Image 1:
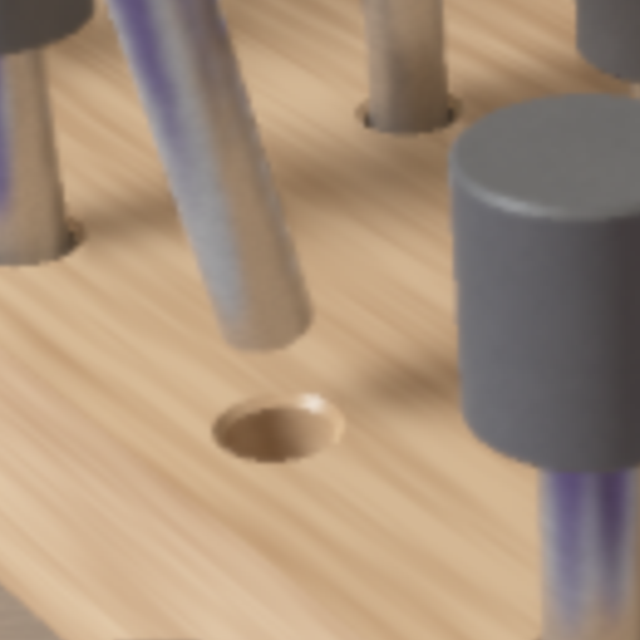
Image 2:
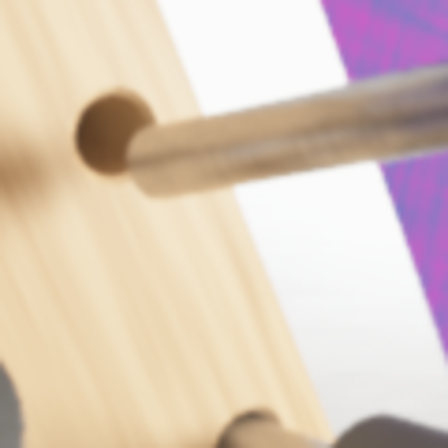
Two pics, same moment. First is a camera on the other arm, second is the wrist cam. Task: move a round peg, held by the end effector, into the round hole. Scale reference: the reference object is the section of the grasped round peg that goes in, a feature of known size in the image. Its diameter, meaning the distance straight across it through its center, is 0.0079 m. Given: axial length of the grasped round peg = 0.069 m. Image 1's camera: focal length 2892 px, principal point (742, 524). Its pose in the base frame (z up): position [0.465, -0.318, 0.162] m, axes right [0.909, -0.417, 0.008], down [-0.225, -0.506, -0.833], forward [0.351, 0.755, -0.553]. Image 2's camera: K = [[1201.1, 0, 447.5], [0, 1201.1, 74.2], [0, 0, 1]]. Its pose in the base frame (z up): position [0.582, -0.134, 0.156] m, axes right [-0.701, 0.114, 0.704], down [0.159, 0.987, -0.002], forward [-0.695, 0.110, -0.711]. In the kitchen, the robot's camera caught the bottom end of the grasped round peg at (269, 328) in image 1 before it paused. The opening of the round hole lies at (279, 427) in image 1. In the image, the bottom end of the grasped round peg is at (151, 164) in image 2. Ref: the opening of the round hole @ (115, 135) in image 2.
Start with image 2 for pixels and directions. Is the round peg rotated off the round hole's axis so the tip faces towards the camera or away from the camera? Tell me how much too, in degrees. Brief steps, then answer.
Tip at (151, 164)
30 mm back along its center line: (370, 120)
If it were straight, that would be at (330, 181)
The difference has a component of 41.3 px away from the camera
At about 8.5 px/mm, that's 41.3 / 8.5 = 4.9 mm
Its rear end leans asin(4.9 / 30) = 9° that way, so its tip points towards the camera
Final answer: towards, 9 deg
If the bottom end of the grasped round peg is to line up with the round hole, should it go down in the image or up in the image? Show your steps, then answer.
Tip at (151, 164), round hole at (115, 135)
Gap along the axis ≈ 7.8 mm
Pushed straight in, it lands at (113, 160)
Its miss has a component of 25.3 px down in the image
Scale that way ≈ 9.08 px/mm
Offset = 25.3 / 9.08 = 2.8 mm
Final answer: up
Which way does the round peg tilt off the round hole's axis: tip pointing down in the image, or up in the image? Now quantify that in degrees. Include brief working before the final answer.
Tip at (151, 164)
30 mm back along its center line: (370, 120)
If it were straight, that would be at (330, 181)
The difference has a component of 64.5 px up in the image
At about 11.13 px/mm, that's 64.5 / 11.13 = 5.8 mm
Its rear end leans asin(5.8 / 30) = 11° that way, so its tip points down in the image
Final answer: down, 11 deg
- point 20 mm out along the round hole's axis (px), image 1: (258, 211)
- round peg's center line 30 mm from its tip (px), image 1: (173, 32)
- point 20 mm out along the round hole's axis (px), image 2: (218, 142)
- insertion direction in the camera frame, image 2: [-0.70, 0.00, 0.71]
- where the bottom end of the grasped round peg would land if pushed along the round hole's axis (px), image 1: (277, 409)
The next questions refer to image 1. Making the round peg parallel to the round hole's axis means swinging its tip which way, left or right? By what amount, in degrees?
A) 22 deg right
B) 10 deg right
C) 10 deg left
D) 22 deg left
C
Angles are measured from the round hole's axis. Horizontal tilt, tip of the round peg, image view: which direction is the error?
Right
